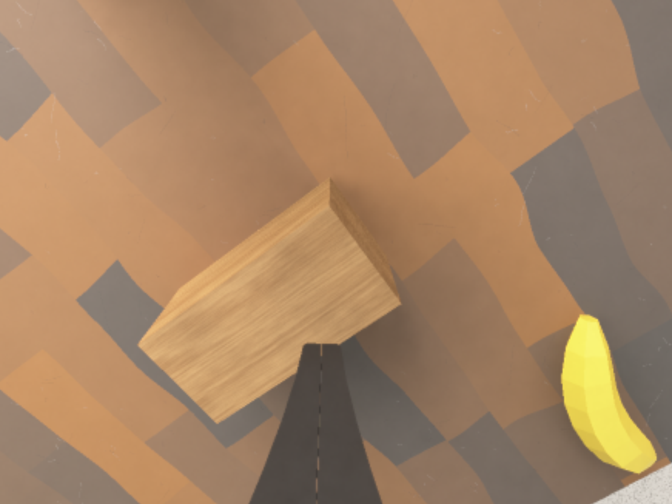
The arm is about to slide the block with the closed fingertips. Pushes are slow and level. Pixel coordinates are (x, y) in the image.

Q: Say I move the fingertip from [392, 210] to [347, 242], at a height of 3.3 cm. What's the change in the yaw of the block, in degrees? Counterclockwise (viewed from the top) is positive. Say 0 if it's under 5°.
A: 0
